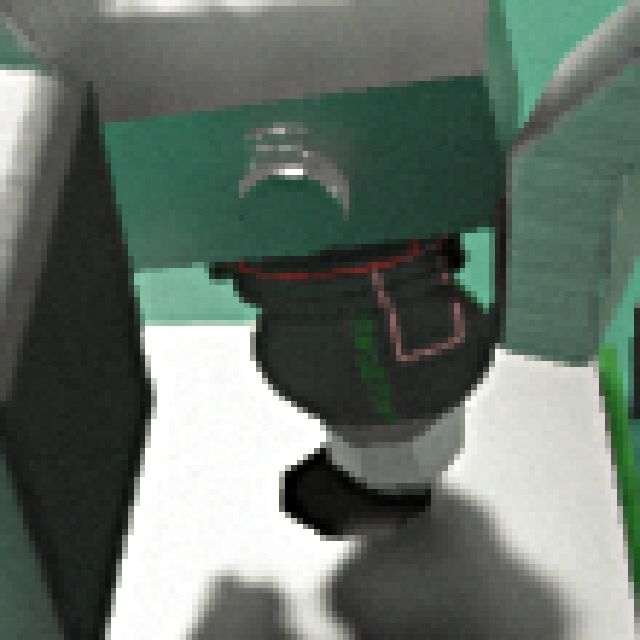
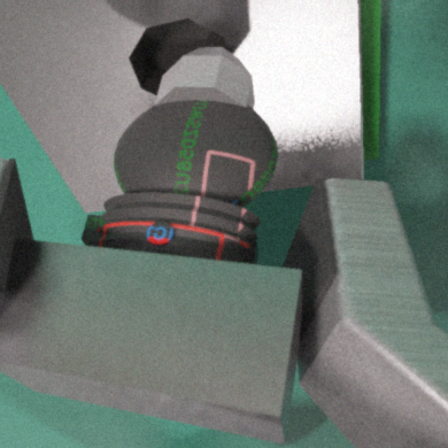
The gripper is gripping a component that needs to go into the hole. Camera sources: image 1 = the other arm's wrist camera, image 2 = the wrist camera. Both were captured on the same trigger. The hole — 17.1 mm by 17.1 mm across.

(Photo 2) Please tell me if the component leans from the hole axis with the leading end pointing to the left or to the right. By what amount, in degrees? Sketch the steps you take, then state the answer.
Leading end at [214, 66]
50 mm back along its center line: [146, 346]
If it were straight, that would be at [196, 334]
The difference has a component of 48.5 px to the left
At about 7.62 px/mm, that's 48.5 / 7.62 = 6.4 mm
Its back end leans asin(6.4 / 50) = 7° that way, so its leading end points to the right
Final answer: 7° right
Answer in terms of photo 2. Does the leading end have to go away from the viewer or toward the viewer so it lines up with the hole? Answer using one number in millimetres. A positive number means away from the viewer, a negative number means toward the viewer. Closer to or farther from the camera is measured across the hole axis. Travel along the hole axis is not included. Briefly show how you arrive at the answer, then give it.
Photo 2: leading end at [214, 66], hole at [180, 64]
Photo 1: leading end at [409, 463], hole at [353, 488]
Let g be the gap along the axis, d the offset away from photo 2's camera, and s the offset to the right in photo 2
s ≈ 5.9 mm
In photo 2 it looks -0.2 mm out along the axis: 0.63 g + 0.77 d - 0.03 s = -0.2
In photo 1 it looks 2.3 mm out along the axis: 0.76 g - 0.61 d - 0.23 s = 2.3
Solving: g = 2.9 mm, d = -2.4 mm
Final answer: 2.4
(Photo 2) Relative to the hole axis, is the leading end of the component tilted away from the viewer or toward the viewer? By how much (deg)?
9° toward
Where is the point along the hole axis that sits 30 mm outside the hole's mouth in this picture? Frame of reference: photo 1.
[336, 267]
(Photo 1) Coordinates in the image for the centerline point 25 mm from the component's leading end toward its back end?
[358, 299]
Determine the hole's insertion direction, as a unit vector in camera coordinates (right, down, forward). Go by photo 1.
[0.03, 0.77, 0.64]
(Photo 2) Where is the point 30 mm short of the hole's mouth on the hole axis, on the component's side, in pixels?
[165, 198]
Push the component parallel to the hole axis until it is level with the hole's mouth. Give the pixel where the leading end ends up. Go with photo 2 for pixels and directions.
[215, 55]
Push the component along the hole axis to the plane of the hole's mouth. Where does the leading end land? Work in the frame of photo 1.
[410, 483]
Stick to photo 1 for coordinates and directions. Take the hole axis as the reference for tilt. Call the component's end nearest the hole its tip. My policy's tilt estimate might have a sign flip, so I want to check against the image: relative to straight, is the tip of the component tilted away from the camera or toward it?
The tip is tilted away from the camera.
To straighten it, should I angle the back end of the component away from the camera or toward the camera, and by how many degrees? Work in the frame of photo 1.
Away from the camera, 6 degrees
